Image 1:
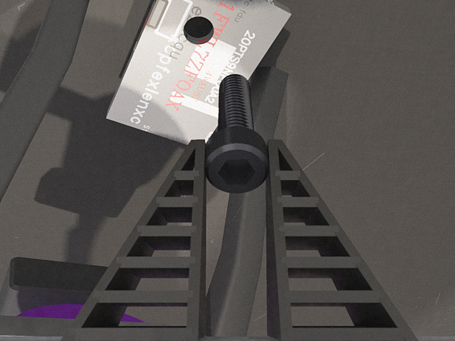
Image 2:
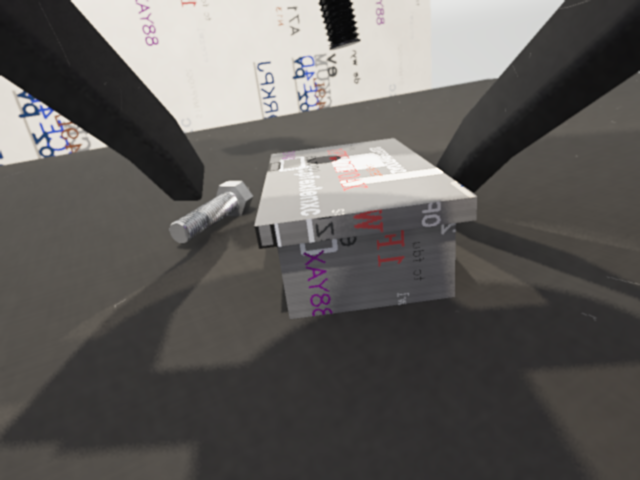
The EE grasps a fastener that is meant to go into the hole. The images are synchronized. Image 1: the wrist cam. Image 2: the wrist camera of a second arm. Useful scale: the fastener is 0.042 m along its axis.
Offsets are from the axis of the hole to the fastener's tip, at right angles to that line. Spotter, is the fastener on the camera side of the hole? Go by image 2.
No

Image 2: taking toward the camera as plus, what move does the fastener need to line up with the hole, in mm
+3.0 mm

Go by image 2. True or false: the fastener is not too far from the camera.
False

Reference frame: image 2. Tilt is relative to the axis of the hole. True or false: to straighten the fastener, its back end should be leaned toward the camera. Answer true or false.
true

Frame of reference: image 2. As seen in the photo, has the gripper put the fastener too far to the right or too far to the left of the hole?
It has put it too far to the right.

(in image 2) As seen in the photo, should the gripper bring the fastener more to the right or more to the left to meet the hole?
It should bring it more to the left.

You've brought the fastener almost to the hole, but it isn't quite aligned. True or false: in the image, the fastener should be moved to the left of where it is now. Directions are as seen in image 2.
True

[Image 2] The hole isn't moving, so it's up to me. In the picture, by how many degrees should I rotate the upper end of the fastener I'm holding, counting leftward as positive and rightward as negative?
-8°
